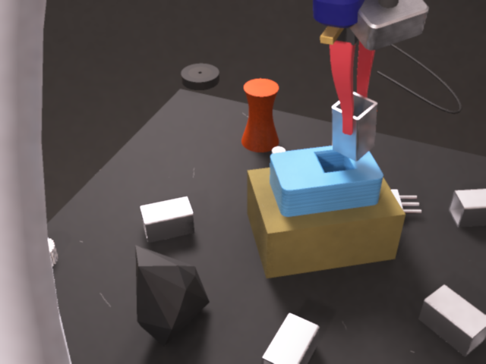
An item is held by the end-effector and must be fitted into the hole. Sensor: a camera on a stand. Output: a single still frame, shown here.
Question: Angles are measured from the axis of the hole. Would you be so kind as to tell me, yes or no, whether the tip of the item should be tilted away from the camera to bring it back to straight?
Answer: No

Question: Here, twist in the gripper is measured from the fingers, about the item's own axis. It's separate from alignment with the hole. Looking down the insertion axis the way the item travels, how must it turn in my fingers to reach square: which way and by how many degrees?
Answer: Counterclockwise, 17.8 degrees

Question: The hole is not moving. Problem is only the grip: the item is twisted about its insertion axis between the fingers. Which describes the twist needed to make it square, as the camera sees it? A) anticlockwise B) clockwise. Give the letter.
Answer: A

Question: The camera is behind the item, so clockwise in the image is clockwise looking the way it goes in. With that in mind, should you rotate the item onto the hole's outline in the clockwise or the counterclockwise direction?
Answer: Rotate it in the clockwise direction.

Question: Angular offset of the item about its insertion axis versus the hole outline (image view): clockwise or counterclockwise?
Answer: counterclockwise

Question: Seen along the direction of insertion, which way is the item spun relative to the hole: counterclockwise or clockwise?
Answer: It's spun counterclockwise.

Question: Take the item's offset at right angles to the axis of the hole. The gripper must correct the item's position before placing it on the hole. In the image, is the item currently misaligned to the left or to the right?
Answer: To the right

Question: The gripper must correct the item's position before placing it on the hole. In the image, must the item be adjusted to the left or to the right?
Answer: To the left

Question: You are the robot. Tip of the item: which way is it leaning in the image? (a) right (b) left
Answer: a

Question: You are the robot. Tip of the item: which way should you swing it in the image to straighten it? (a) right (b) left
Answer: b
